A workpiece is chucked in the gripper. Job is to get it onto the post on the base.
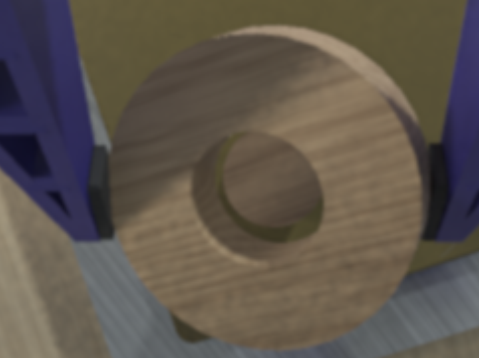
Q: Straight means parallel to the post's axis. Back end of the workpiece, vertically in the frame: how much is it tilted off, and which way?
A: 12°, down
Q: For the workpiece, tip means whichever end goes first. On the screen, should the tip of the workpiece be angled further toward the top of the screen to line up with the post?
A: No
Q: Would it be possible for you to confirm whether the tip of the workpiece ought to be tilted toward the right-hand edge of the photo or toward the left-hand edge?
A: It ought to be tilted toward the left-hand edge.
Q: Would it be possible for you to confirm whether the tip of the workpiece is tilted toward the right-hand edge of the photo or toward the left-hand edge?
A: It is tilted toward the right-hand edge.
